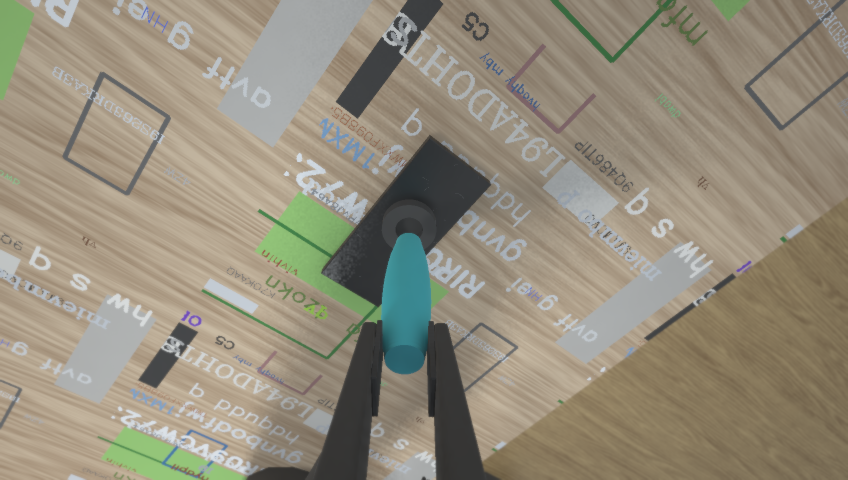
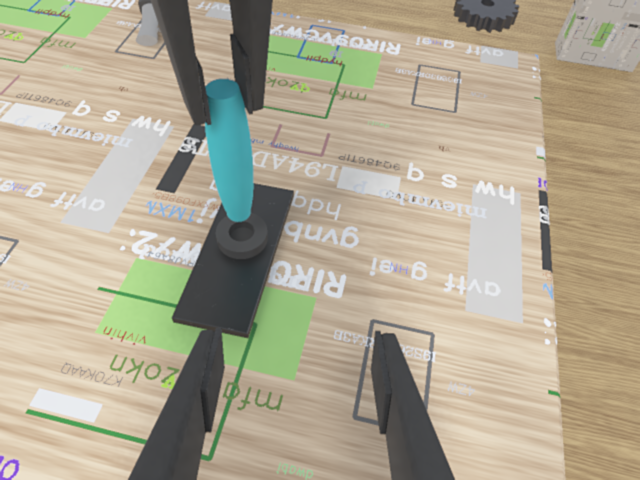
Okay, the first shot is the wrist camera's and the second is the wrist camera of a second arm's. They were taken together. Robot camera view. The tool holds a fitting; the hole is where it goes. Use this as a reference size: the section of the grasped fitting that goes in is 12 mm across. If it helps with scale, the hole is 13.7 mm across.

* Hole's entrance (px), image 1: [409, 229]
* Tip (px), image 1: [408, 243]
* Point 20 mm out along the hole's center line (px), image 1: [408, 250]
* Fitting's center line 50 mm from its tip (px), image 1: [406, 310]
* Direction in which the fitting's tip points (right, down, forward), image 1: [-0.01, -0.50, 0.87]
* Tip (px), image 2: [238, 213]
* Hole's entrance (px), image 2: [241, 231]
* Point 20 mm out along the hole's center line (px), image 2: [238, 206]
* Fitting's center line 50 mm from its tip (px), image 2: [228, 138]
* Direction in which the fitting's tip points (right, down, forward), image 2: [-0.04, 0.59, 0.80]
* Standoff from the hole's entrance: 14.4 mm
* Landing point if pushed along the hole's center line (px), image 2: [241, 230]
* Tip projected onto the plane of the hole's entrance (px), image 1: [409, 228]
